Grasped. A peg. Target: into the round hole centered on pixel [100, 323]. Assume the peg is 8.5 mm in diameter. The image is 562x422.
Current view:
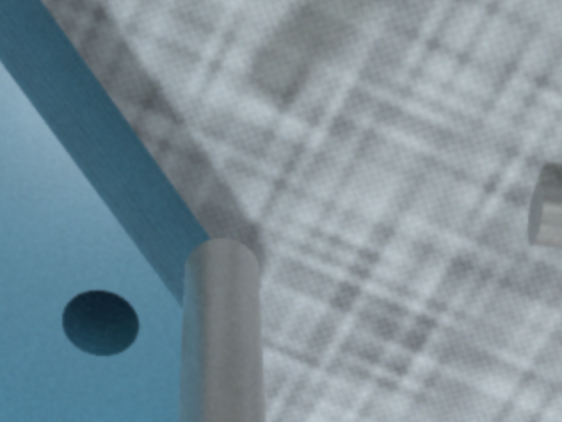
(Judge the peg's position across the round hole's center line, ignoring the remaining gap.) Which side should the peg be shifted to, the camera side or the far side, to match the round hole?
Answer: The far side, 17.7 mm.

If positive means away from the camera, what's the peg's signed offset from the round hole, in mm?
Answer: -17.7 mm

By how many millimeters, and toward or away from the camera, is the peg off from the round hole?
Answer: 17.7 mm toward the camera.

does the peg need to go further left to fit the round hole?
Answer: yes

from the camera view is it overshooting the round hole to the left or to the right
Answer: to the right

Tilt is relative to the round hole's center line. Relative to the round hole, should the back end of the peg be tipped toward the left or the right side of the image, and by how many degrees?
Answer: Toward the left side, 4.1 degrees
